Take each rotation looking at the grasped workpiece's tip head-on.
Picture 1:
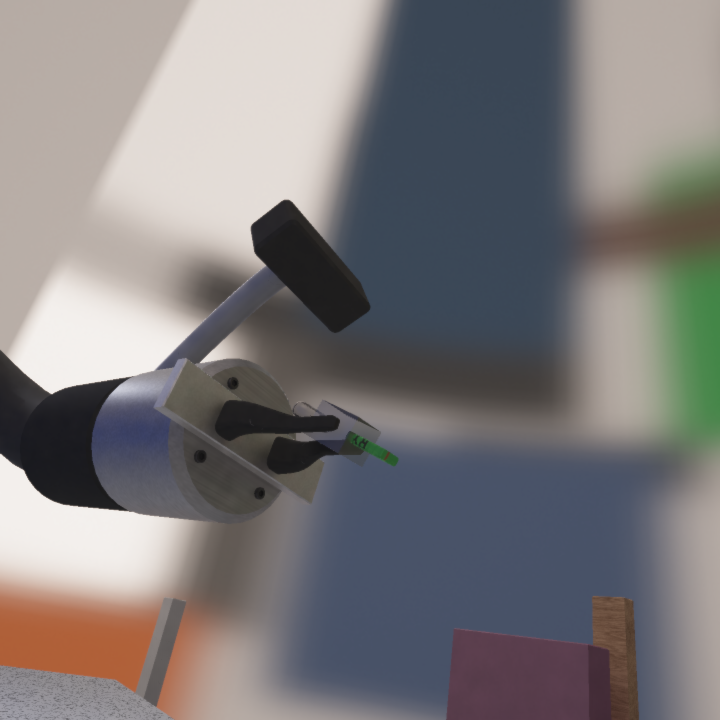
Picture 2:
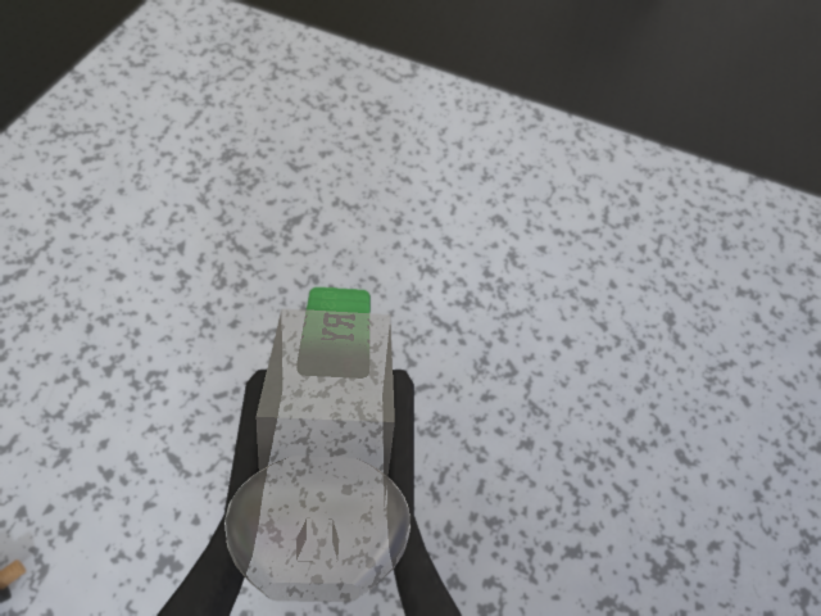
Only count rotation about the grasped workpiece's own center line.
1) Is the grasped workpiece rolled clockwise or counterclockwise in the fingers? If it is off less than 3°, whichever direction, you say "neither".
Counterclockwise
